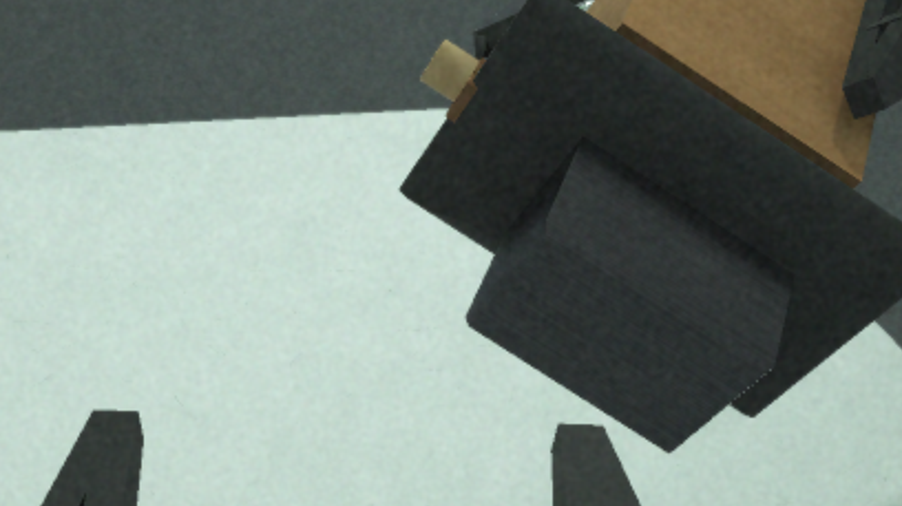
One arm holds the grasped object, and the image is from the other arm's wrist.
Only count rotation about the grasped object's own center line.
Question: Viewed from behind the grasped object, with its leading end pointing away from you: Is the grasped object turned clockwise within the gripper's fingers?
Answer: Yes

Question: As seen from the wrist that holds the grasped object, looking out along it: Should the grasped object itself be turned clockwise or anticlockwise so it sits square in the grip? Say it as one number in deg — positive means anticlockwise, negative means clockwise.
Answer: 29

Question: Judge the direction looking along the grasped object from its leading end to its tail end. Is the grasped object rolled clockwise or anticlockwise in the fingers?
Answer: Anticlockwise

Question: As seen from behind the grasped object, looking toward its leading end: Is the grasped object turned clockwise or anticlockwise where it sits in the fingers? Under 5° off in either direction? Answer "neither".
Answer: Clockwise
